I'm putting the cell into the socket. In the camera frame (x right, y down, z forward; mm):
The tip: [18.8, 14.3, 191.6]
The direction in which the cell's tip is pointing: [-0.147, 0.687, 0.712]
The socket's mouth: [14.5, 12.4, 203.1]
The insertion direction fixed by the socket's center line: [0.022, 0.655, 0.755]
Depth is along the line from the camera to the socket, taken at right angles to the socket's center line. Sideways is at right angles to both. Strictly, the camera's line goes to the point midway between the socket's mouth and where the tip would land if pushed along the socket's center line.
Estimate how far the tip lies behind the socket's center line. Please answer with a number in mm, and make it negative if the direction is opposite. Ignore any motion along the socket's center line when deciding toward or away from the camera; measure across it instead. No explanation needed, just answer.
-8.4
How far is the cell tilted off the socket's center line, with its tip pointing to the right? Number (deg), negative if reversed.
-9
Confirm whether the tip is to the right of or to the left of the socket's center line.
right
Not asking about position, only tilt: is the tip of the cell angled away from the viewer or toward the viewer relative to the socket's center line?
toward
